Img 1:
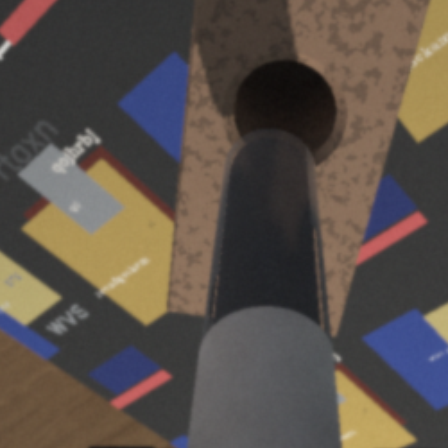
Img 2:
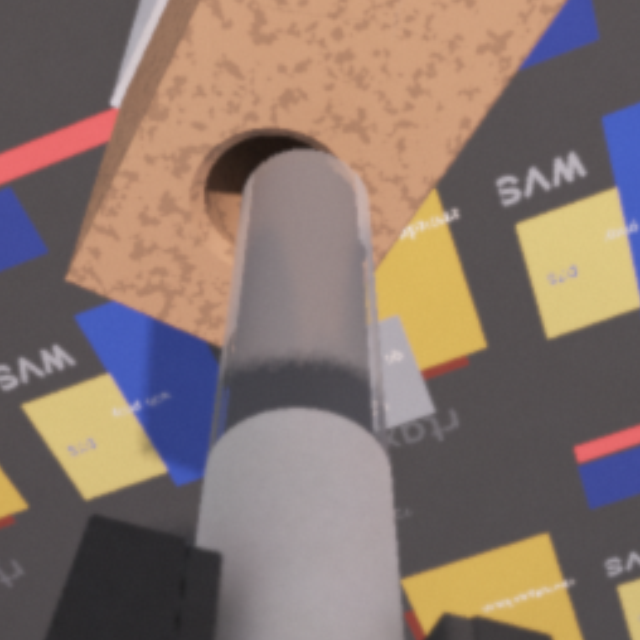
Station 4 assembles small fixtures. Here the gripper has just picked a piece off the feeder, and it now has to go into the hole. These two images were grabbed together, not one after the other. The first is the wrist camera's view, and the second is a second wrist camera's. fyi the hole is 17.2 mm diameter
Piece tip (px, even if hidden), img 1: (269, 170)
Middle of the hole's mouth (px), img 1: (284, 116)
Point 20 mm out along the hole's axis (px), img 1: (281, 169)
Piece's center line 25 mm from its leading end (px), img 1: (268, 255)
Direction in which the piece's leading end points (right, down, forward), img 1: [-0.01, -0.63, 0.77]
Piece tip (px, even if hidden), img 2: (305, 206)
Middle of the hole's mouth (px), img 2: (272, 205)
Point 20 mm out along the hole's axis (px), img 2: (269, 296)
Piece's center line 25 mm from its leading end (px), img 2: (302, 329)
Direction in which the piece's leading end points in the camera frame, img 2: [-0.01, -0.63, 0.77]
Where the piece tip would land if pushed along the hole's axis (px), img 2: (304, 171)
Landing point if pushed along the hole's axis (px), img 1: (271, 149)
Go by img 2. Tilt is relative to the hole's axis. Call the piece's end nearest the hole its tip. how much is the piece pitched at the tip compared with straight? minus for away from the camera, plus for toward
-2°
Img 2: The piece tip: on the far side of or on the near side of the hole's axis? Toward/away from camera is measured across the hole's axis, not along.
Near side
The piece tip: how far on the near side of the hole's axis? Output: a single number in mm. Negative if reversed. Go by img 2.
4.6
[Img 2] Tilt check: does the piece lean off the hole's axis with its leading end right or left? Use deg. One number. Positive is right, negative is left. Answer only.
1
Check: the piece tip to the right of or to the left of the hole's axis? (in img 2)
Right
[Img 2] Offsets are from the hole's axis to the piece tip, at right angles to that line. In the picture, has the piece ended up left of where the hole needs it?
No
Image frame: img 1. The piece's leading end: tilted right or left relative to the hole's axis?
Left
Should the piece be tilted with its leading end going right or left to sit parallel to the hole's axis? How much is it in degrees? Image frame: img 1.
2 deg right
